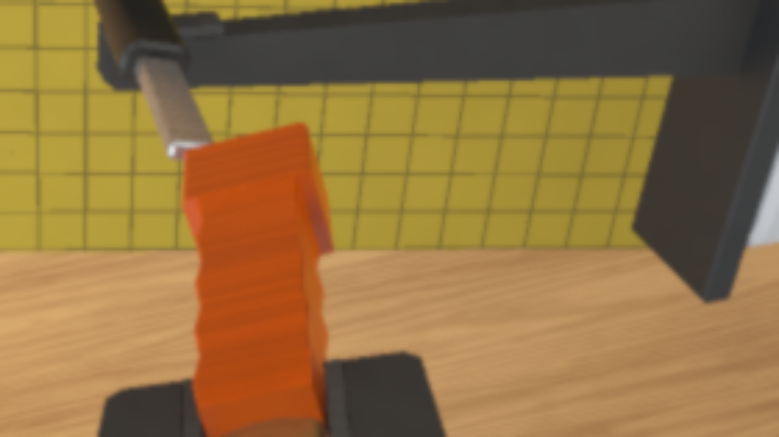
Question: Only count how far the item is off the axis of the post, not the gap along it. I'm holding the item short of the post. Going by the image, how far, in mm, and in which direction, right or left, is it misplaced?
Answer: 5.1 mm, right
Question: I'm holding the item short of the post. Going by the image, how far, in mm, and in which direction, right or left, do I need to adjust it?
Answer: 5.1 mm, left
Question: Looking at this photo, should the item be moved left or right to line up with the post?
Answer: It should be moved left.
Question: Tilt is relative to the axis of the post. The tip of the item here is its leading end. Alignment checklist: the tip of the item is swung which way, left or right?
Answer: right
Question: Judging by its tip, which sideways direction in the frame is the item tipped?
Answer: Right
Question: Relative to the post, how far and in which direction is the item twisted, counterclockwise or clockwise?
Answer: It's twisted 30.5° counterclockwise.
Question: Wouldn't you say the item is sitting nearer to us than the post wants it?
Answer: No
